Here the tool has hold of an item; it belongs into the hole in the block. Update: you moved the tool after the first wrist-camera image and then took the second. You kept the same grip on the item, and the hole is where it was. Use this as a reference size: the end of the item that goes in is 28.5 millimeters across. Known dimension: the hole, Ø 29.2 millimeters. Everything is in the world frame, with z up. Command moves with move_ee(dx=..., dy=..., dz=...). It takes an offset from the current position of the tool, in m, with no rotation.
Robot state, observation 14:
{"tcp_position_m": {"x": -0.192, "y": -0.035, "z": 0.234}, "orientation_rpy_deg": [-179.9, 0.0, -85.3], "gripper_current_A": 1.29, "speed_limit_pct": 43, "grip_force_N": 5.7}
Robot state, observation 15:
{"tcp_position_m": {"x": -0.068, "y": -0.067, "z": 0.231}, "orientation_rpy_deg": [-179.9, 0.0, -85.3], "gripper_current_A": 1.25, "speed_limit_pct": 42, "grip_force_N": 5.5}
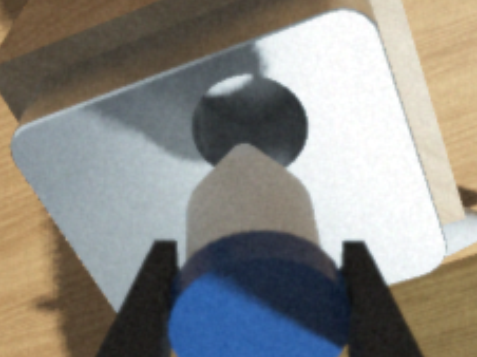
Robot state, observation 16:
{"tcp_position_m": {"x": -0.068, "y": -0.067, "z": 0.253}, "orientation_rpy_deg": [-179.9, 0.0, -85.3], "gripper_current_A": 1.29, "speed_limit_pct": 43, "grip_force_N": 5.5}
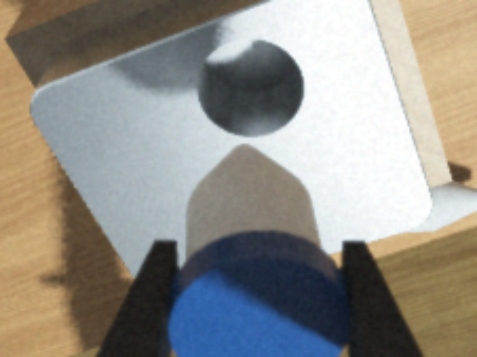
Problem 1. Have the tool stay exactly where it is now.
move_ee(dx=0.000, dy=0.000, dz=0.000)
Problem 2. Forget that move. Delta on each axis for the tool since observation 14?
{"x": 0.124, "y": -0.032, "z": 0.019}
